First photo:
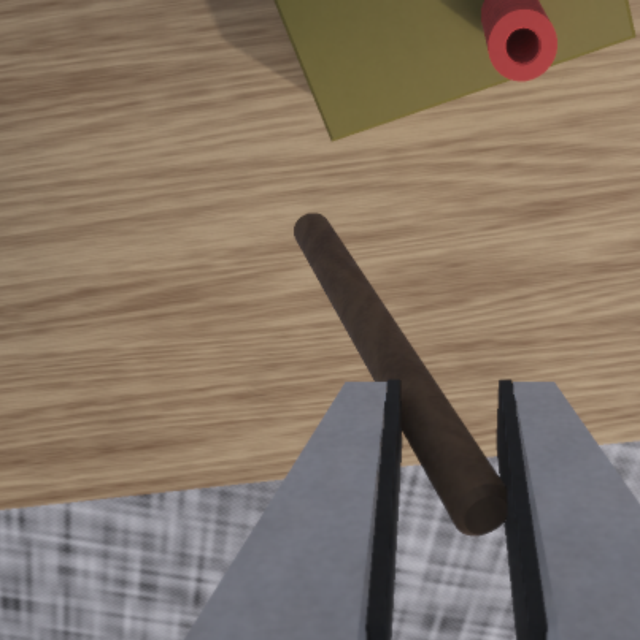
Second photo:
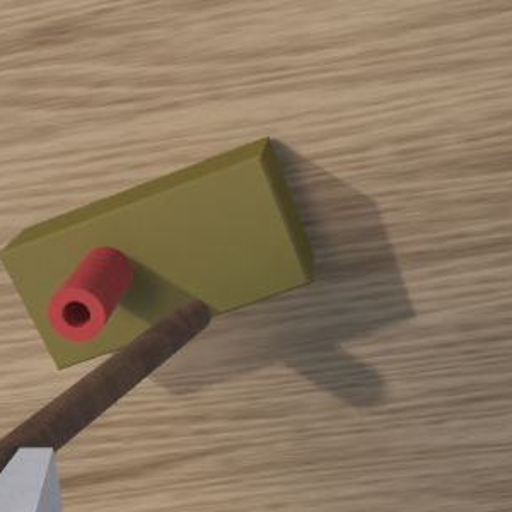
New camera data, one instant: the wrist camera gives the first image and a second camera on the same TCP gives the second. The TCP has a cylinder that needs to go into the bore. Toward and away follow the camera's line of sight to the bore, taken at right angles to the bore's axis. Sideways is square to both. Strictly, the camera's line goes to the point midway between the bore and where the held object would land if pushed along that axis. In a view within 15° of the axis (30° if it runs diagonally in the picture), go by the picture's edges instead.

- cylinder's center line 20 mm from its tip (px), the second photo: [138, 359]
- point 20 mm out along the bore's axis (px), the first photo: [532, 72]
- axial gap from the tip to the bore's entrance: 44.6 mm
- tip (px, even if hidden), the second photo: [198, 312]
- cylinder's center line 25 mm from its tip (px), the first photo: [352, 297]
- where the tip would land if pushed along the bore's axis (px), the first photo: [337, 138]
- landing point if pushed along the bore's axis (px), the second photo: [228, 236]
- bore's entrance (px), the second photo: [76, 315]
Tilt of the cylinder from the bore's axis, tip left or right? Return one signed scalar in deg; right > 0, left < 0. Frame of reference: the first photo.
-19
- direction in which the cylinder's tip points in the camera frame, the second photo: [0.37, -0.44, 0.82]
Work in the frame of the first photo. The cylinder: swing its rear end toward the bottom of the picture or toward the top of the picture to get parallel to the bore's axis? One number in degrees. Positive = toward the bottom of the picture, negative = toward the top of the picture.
1
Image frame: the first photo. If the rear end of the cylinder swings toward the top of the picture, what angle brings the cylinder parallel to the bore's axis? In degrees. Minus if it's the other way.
-1
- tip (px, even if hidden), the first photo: [311, 228]
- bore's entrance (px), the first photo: [522, 46]
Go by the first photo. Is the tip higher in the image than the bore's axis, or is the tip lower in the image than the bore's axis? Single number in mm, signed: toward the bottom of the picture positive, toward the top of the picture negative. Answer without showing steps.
16.8
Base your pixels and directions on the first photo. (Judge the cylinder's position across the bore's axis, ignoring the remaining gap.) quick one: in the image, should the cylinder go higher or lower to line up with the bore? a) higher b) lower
a
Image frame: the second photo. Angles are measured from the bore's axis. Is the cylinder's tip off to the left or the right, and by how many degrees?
The right, 15°
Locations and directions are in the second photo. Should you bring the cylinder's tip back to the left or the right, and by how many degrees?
The left, 15°
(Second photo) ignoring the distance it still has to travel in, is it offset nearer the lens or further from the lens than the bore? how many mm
nearer the lens, 32.9 mm
